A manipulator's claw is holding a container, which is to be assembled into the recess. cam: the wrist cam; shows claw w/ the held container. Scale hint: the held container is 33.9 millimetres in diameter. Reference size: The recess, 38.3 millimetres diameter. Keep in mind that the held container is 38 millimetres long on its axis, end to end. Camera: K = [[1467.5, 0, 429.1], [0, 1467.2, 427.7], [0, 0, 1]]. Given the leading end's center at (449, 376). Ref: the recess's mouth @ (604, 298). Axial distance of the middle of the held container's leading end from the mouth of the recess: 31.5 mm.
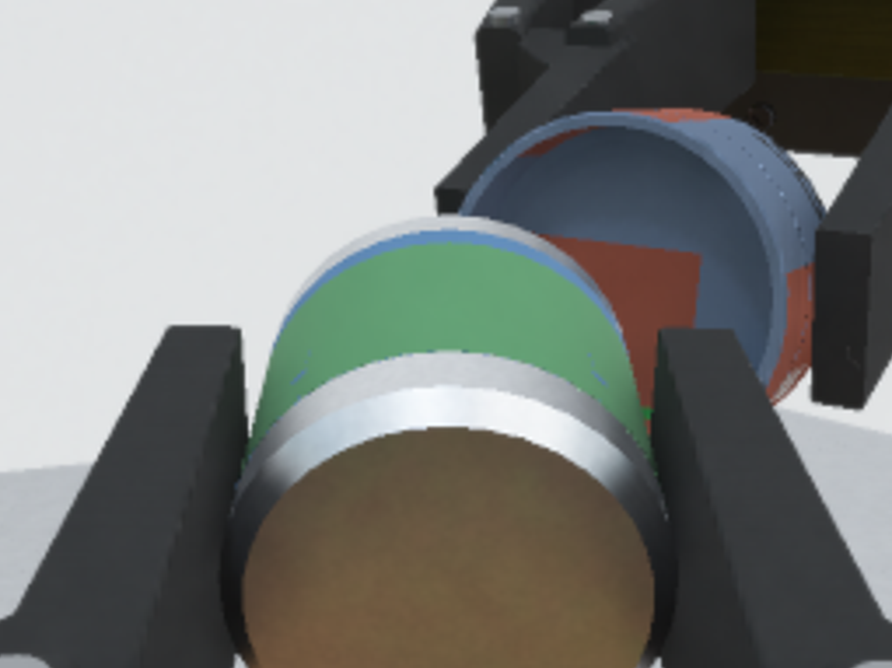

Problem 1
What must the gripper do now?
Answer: Tilt the container's tail end 24 degrees up in the image and 20 degrees farther from the camera, pivoting on its leading end. Shift the container 2.3 mm up in the image and 4.5 mm closer to the camera. Then slide it straight in.

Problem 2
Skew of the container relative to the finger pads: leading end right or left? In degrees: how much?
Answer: 0 degrees

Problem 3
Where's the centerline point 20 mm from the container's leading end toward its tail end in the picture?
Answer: (448, 481)

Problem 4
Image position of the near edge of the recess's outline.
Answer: (762, 242)

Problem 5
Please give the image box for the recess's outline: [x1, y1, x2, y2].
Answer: [453, 125, 772, 464]

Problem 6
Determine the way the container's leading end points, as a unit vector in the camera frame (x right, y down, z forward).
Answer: [0.01, -0.47, 0.88]

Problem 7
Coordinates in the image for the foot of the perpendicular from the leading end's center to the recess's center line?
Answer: (480, 339)

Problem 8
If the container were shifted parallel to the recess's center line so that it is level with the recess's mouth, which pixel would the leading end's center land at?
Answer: (576, 330)
